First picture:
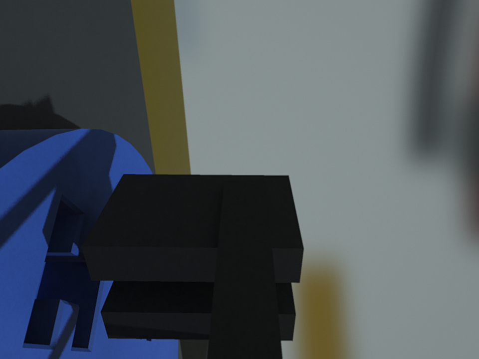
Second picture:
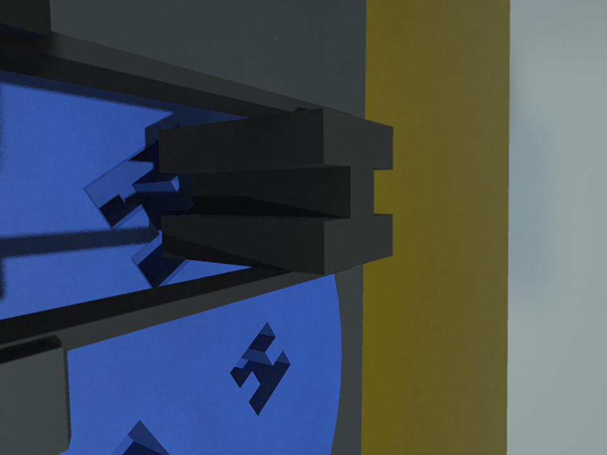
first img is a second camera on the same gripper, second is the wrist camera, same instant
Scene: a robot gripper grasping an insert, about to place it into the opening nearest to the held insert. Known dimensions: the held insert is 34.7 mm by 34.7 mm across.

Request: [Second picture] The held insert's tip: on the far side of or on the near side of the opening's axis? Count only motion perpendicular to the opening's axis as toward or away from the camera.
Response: Far side
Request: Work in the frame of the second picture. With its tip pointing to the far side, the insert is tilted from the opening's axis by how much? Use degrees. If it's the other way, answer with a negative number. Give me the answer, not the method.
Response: -1
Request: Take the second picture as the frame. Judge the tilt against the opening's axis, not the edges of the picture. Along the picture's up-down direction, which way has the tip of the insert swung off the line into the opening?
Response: Upward
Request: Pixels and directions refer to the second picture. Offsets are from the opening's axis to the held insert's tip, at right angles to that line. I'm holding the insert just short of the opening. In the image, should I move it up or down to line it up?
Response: down
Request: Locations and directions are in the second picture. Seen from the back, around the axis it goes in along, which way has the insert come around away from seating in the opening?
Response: Clockwise
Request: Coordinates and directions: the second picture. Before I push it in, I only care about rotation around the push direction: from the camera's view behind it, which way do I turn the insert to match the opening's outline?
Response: Counterclockwise
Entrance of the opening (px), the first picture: (78, 279)
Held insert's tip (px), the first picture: (116, 251)
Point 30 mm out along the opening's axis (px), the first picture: (179, 279)
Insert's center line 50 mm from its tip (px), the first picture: (280, 253)
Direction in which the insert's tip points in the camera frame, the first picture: [-1.00, -0.01, 0.01]
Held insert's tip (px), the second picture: (207, 193)
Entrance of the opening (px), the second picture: (167, 207)
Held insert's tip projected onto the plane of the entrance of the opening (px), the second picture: (186, 195)
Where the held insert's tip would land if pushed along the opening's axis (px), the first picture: (85, 251)
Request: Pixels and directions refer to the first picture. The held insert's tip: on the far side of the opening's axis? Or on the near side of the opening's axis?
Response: Far side
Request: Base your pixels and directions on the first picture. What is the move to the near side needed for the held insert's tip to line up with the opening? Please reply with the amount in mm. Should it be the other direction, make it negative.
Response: +3
